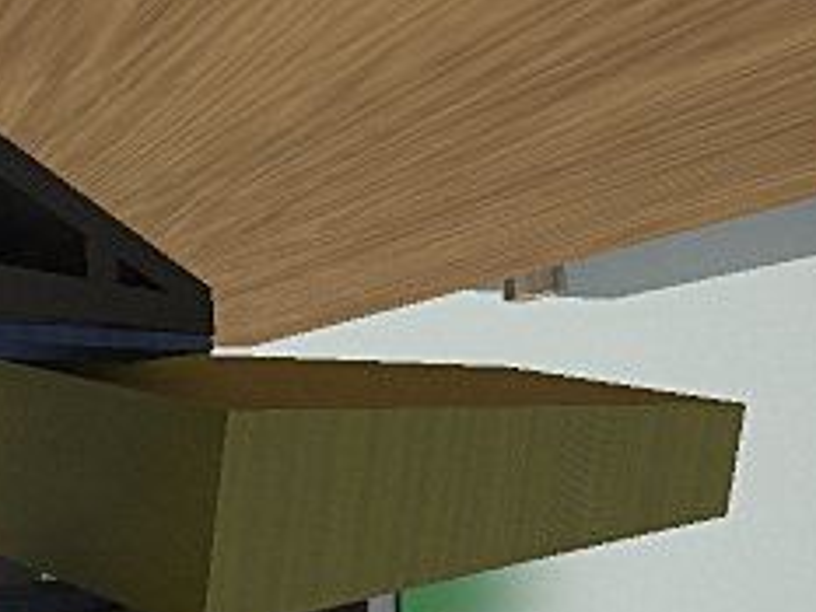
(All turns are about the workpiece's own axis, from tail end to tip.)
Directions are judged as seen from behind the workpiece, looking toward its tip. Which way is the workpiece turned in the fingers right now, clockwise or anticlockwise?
clockwise
